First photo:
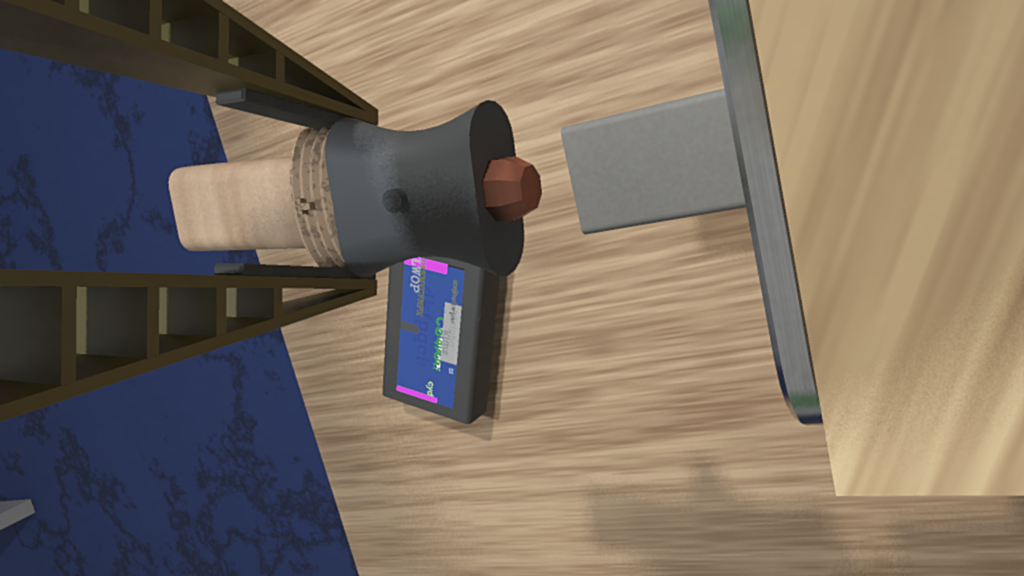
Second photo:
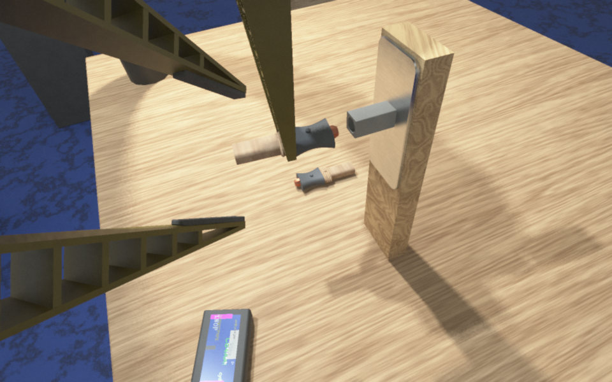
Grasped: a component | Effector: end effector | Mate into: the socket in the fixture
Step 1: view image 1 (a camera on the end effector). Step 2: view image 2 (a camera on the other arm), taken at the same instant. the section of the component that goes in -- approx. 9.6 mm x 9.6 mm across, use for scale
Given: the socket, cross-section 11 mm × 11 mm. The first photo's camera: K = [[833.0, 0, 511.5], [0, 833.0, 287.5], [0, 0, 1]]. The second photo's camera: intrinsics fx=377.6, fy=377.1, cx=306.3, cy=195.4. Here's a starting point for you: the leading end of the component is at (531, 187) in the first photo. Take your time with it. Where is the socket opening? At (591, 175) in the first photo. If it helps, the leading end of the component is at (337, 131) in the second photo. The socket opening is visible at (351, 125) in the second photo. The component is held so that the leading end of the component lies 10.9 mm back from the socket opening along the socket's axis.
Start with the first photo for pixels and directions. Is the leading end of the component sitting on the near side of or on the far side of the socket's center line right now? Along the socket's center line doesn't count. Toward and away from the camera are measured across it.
Far side

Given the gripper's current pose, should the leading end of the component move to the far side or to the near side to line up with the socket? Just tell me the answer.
Near side

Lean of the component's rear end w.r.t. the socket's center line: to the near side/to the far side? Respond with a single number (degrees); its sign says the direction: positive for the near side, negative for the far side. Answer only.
-1.5

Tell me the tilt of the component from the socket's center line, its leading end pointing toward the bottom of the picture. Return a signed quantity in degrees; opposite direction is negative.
7.1

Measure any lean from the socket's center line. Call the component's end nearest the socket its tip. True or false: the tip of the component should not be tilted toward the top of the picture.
False

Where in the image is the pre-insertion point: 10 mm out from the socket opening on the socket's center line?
(531, 188)

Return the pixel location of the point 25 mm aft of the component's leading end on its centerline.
(400, 195)

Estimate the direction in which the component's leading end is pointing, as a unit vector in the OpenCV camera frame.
[0.87, 0.00, -0.49]

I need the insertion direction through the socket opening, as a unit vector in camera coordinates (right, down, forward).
[0.87, -0.12, -0.49]

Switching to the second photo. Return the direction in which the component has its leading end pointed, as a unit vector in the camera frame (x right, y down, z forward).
[0.97, -0.24, 0.11]

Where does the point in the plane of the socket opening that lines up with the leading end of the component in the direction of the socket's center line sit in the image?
(351, 127)

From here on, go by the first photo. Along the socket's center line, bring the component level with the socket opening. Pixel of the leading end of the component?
(596, 174)

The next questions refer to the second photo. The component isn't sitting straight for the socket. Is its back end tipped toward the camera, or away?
Away

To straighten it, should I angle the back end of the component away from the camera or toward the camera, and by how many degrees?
Toward the camera, 6.6 degrees

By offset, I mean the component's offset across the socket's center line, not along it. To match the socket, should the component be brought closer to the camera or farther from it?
Closer

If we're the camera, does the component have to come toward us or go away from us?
toward us
